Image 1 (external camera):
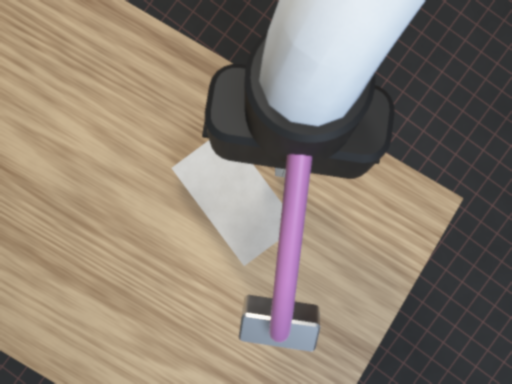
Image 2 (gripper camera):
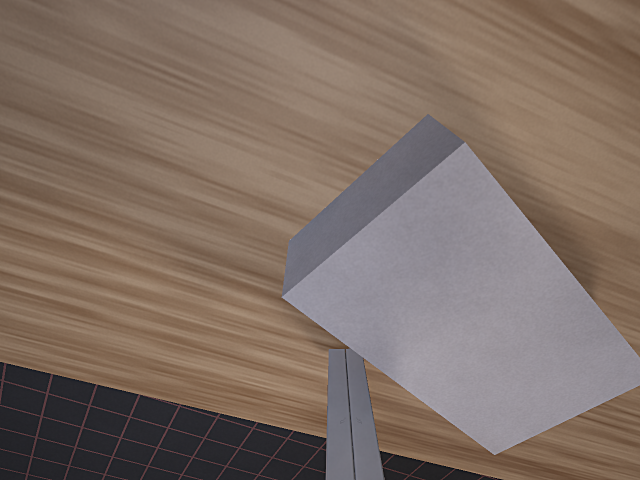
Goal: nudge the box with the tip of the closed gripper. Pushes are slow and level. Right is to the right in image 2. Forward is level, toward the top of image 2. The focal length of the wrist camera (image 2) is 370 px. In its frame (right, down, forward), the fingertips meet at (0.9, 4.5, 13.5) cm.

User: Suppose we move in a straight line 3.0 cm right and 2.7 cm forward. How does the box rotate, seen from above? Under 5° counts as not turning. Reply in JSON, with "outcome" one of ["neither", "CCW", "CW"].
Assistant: {"outcome": "neither"}

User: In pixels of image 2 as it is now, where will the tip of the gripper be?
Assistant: (439, 304)

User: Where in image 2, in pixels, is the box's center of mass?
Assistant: (465, 306)

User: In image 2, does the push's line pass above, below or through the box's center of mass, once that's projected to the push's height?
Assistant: Through it
